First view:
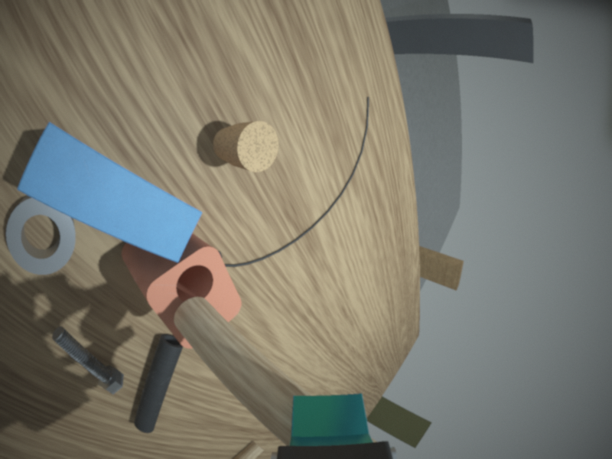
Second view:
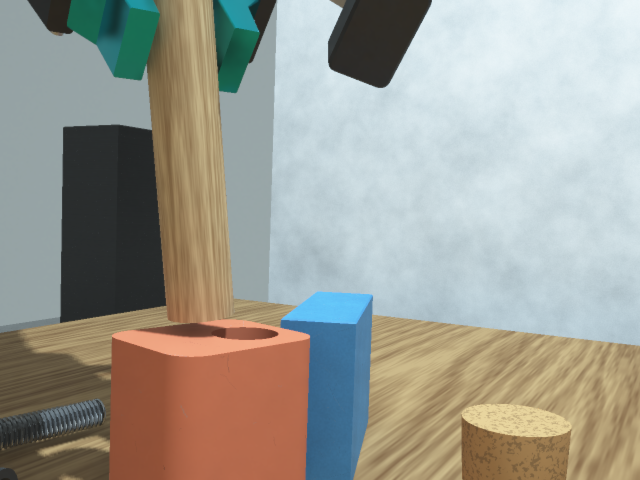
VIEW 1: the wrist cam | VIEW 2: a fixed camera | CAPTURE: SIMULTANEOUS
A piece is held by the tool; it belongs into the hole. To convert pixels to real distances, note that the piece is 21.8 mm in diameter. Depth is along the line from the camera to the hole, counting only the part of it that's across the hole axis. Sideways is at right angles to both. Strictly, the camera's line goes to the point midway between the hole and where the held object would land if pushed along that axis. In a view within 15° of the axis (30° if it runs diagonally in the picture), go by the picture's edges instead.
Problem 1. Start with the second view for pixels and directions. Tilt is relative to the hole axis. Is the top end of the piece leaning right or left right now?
Left

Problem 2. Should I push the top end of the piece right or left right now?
Right

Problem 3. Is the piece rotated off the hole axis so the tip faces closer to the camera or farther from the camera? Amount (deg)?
farther, 3.3°

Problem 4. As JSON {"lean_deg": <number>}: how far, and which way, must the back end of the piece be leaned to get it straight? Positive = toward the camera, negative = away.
{"lean_deg": -3.3}

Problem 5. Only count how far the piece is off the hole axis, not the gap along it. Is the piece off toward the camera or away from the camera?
away from the camera

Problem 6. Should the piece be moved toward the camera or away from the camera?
toward the camera

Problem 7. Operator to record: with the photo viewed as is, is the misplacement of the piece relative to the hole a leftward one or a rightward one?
Leftward

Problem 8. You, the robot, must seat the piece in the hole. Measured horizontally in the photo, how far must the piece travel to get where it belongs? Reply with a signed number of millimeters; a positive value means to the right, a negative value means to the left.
+14 mm
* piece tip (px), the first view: [192, 314]
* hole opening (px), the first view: [195, 284]
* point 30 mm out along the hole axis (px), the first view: [226, 313]
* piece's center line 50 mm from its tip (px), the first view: [254, 380]
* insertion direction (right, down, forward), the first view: [-0.74, -0.27, 0.61]
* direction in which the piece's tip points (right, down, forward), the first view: [-0.75, -0.37, 0.56]
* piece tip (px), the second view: [201, 314]
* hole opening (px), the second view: [245, 333]
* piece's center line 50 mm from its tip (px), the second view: [189, 162]
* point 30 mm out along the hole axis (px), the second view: [247, 242]
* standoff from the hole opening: 6 mm
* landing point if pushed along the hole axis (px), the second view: [200, 331]
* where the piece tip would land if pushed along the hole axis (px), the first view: [187, 309]
